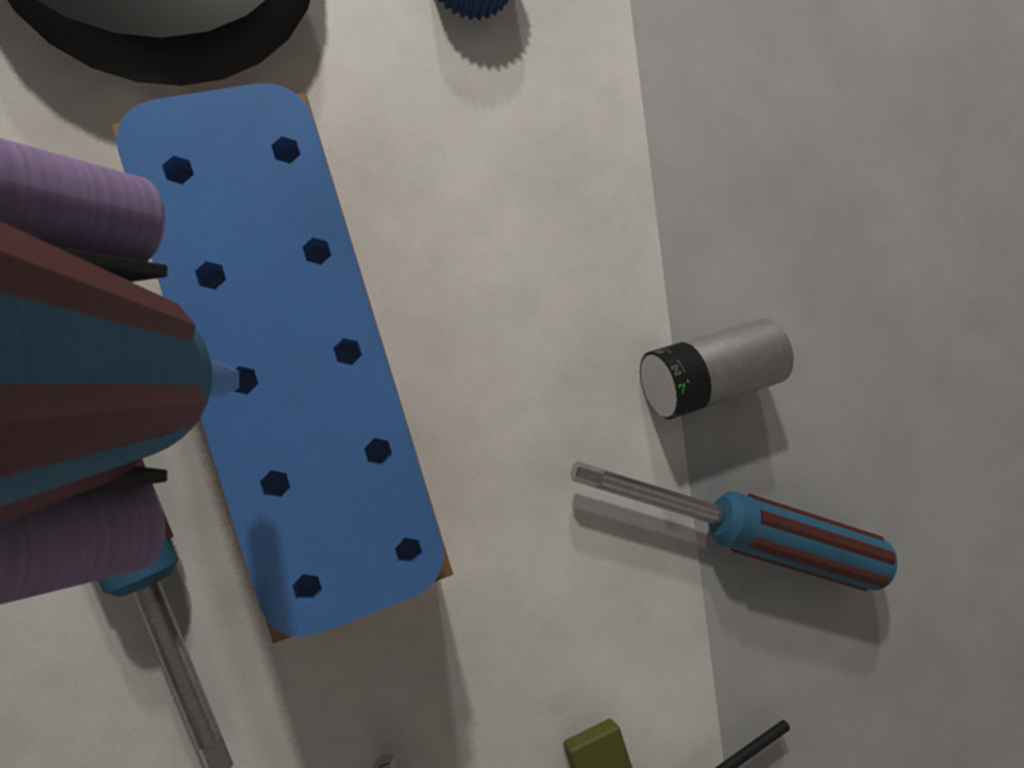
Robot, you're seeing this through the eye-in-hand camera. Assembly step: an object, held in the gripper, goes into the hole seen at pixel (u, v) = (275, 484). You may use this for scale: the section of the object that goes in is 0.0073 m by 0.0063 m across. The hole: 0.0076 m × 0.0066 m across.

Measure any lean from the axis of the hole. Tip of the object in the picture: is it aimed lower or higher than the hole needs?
higher
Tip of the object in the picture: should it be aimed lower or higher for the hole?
lower
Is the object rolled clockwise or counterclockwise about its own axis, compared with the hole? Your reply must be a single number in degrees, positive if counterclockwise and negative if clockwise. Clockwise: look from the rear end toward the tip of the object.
-17
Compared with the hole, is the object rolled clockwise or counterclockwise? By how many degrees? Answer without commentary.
clockwise, 17°
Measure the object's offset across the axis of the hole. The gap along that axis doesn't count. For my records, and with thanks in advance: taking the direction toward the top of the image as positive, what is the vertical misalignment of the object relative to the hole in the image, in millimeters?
+24.7 mm
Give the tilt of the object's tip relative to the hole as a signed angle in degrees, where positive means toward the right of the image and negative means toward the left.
+2°
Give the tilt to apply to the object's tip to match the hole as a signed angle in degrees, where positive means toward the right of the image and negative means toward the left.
-2°
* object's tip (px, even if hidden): (223, 379)
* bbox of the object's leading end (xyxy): [210, 366, 237, 393]
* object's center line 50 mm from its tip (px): (154, 377)
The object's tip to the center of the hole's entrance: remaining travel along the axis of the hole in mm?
Unclear when looking along the axis: about 16 to 34 mm. A side view would settle it.
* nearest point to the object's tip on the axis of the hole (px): (265, 493)
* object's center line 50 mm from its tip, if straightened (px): (167, 355)
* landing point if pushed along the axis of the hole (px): (239, 386)
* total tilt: 4°
